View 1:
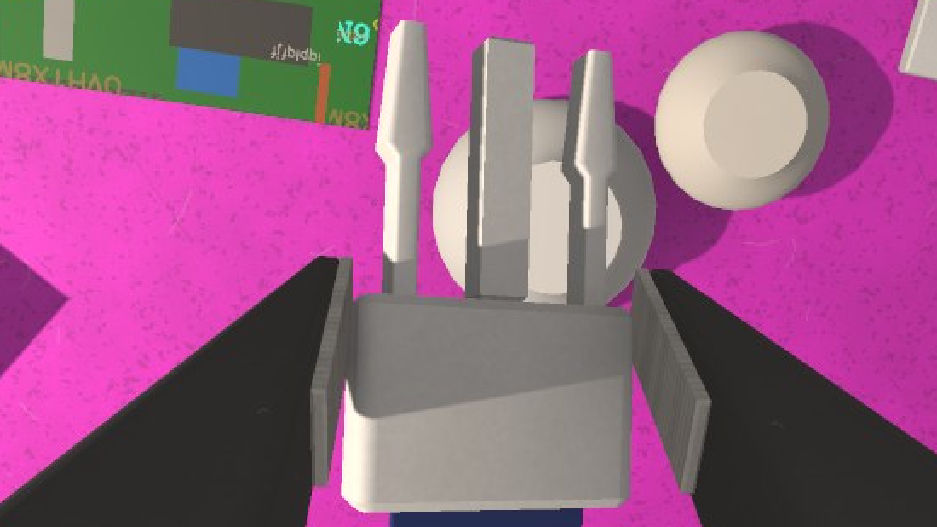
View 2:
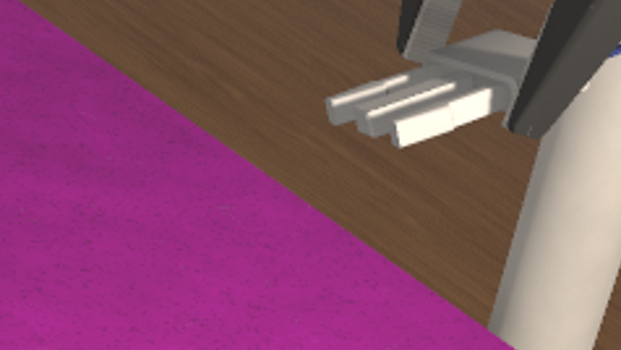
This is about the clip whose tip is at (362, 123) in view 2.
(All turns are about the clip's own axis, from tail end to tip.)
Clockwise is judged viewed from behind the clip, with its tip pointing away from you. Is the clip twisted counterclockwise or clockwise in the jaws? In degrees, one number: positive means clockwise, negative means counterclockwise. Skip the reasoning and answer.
15
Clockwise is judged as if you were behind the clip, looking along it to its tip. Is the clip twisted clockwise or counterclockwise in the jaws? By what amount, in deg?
15° clockwise
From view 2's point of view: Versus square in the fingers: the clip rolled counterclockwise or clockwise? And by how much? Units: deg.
15° counterclockwise
